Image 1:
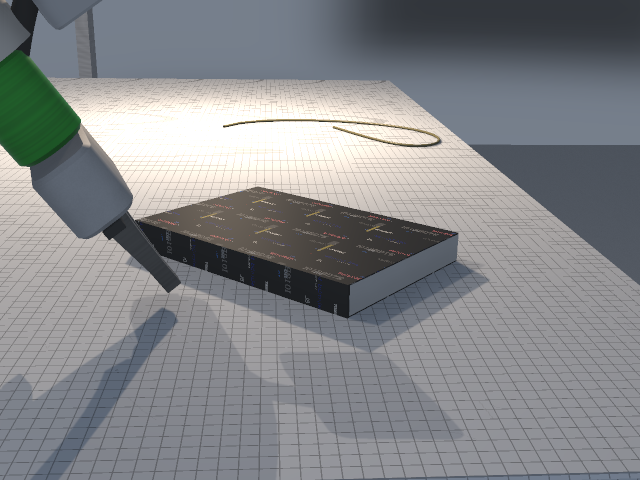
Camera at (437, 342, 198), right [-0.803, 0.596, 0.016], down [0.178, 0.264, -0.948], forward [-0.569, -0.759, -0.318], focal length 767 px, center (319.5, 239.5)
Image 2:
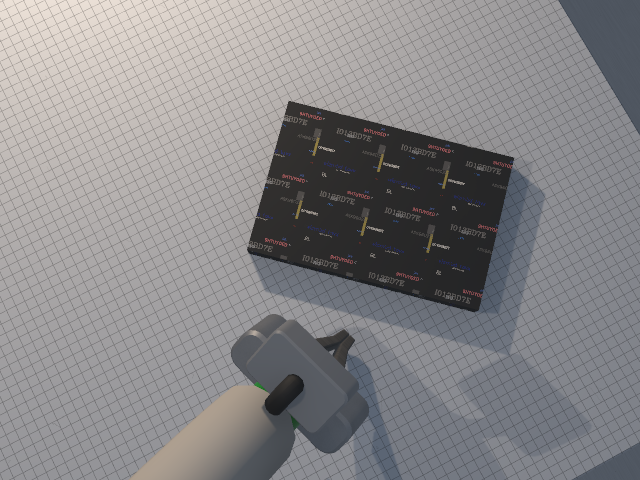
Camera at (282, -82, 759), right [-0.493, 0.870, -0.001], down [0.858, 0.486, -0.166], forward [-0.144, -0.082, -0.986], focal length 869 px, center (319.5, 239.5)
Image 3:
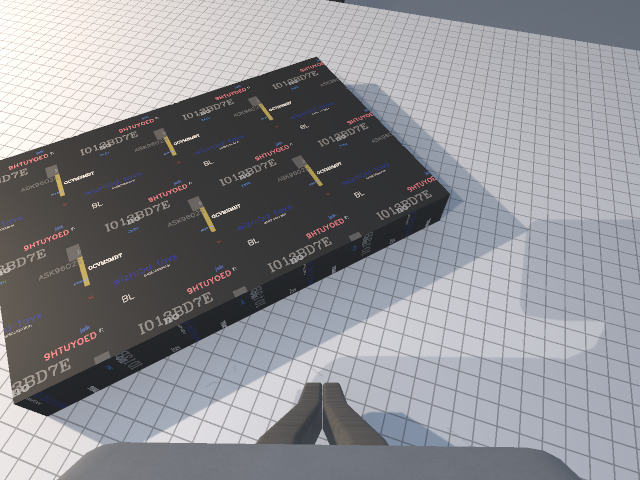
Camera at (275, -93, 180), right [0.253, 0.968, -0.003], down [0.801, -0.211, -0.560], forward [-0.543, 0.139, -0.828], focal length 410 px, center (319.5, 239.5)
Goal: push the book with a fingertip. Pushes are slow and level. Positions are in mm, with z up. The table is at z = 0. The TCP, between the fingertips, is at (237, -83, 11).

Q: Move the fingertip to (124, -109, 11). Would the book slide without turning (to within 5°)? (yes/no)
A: yes

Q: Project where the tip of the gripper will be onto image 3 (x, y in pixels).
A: (221, 196)

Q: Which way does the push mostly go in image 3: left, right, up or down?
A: up

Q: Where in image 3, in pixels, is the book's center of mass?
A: (214, 193)

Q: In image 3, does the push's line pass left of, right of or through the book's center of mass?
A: Through it

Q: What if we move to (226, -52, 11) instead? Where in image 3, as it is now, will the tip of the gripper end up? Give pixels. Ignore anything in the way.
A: (386, 349)

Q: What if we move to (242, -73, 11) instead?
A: (350, 404)

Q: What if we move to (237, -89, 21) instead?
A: (306, 394)
